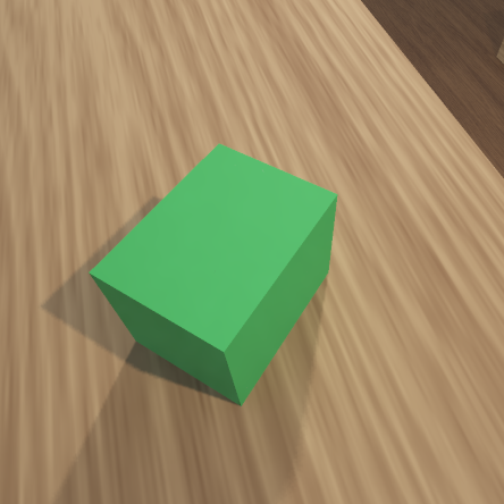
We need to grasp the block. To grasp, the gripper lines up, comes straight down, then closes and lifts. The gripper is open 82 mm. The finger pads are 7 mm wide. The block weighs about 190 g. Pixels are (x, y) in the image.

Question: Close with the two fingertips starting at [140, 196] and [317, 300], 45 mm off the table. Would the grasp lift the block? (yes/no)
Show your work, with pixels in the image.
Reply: Way in: clear.
The fingers overlap it by 8 mm from their tips.
Width at the pads: 53 mm
Once gripped, the pads press on it head-on.
Weight: about 190 g
Center of mass: [229, 272], 1 mm horizontally from the middle of where it's gripped
The pads can hold that.
Answer: yes
